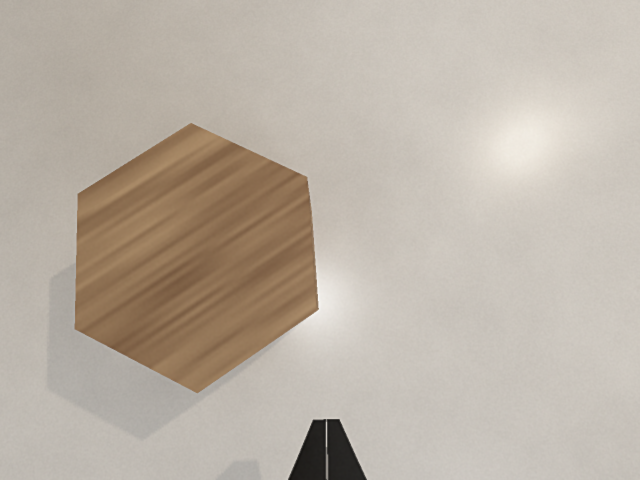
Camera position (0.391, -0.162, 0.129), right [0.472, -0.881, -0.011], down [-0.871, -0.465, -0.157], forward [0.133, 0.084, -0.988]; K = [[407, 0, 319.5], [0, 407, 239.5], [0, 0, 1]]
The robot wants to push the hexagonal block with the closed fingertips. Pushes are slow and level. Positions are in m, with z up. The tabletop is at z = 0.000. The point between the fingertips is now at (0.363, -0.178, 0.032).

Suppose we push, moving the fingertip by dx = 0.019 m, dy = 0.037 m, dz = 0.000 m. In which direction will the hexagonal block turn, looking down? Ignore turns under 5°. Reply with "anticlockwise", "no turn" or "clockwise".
no turn

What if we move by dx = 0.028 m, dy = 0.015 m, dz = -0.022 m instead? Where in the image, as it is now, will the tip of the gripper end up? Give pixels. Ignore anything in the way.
(327, 303)
